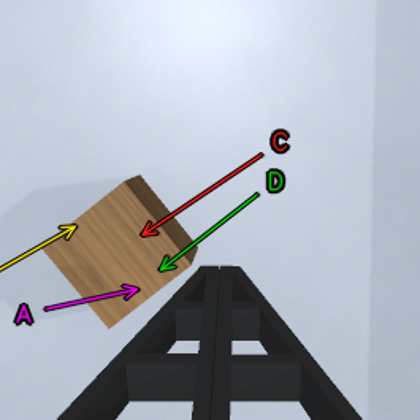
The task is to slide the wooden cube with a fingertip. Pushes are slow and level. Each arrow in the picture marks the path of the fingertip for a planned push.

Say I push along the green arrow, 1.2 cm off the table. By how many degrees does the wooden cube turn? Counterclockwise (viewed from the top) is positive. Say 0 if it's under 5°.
-55

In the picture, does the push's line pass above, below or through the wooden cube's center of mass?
Below it

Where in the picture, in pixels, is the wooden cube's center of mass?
(125, 247)

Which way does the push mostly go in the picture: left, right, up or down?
left

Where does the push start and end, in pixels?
From (257, 194) to (161, 269)
